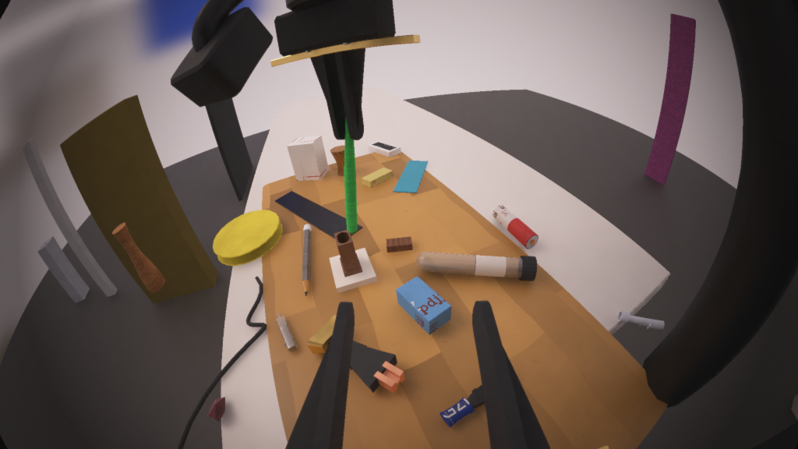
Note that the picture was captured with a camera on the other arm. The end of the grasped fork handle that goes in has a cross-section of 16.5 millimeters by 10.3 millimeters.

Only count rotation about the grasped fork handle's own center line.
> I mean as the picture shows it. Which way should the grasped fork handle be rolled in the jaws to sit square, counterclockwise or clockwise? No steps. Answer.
clockwise
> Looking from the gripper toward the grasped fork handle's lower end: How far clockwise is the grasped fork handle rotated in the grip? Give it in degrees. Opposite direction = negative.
-26
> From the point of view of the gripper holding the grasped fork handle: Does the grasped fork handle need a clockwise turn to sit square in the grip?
yes
